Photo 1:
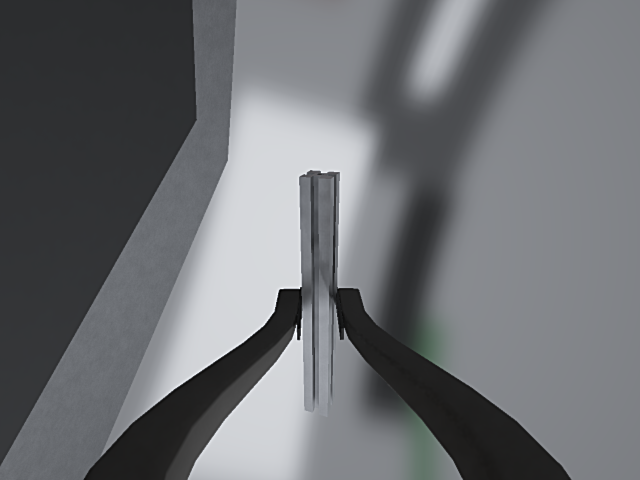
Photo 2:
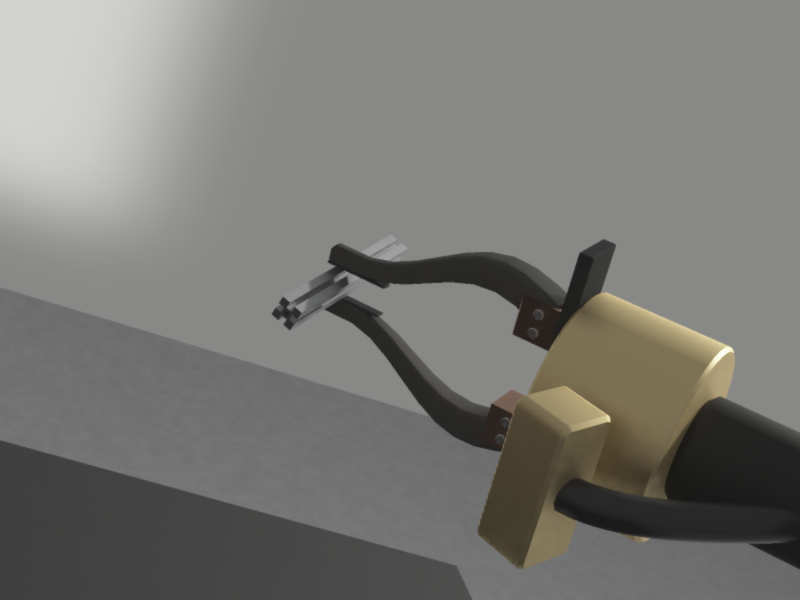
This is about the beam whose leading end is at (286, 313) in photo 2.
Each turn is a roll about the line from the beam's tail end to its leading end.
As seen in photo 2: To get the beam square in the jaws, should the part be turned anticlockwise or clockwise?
anticlockwise

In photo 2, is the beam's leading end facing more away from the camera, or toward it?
toward

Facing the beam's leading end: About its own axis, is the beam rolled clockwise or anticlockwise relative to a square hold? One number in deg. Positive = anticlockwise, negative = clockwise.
-20

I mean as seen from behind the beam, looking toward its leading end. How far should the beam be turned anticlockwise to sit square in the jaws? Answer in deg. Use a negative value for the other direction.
-20
